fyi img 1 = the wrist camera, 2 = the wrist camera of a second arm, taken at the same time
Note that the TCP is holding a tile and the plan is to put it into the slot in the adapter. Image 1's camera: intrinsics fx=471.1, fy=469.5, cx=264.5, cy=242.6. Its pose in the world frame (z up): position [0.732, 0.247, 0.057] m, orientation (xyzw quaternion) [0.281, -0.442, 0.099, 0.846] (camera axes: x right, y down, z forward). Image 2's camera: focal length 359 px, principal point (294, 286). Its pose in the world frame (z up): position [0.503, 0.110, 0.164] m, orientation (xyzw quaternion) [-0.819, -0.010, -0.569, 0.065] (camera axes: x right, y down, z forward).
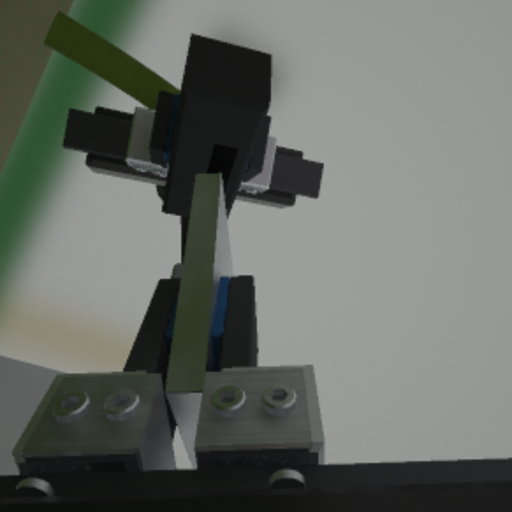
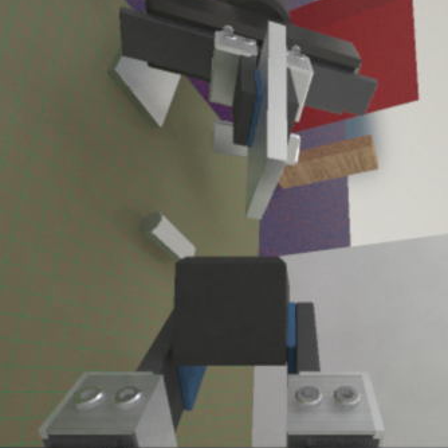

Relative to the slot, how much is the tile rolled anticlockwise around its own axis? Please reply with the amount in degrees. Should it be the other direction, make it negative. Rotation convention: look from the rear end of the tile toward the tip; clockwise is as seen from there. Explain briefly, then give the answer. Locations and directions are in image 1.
Across its tip, its midline runs from (205, 228) to (228, 227)
Matched to the slot, that would run from (205, 226) to (227, 230)
So it's rolled about 18° anticlockwise
Answer: 18
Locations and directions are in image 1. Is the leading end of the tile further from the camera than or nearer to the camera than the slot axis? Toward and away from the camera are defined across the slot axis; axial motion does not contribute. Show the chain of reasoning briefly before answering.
Image 1: tip at (216, 228), slot at (215, 184)
Image 2: tip at (263, 192), slot at (258, 270)
Let g be the gap along the axis, d the offset away from image 1's camera, and s the offset to the right in image 1
s ≈ 2.2 mm
In image 1 it looks 13.1 mm out along the axis: 0.78 g + 0.63 d = 13.1
In image 2 it looks 30.1 mm out along the axis: 0.99 g + 0.14 d = 30.1
Solving: g = 33.3 mm, d = -20.4 mm
Answer: nearer
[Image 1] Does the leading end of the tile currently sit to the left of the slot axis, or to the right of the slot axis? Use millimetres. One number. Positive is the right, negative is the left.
2.2
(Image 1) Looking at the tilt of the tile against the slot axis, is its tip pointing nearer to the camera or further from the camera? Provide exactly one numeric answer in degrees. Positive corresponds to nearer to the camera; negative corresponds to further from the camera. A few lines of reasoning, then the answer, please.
If it were straight, the tile would be seen about 56° from end-on
It's seen about 43° from end-on
Its rear end leans 56 - 43 = 13° nearer to the camera, so its tip points further from the camera
Answer: -13
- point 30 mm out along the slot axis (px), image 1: (207, 252)
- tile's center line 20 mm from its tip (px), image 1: (212, 277)
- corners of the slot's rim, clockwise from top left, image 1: (214, 143), (238, 149), (215, 217), (195, 214)
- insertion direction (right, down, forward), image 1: [0.03, -0.84, 0.53]
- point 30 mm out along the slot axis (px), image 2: (259, 180)
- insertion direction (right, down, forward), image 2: [0.00, 1.00, -0.10]
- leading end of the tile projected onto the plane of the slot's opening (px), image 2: (262, 277)
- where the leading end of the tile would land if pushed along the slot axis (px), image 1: (225, 148)
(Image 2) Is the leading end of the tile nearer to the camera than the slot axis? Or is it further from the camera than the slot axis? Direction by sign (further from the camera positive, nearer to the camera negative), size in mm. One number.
20.4
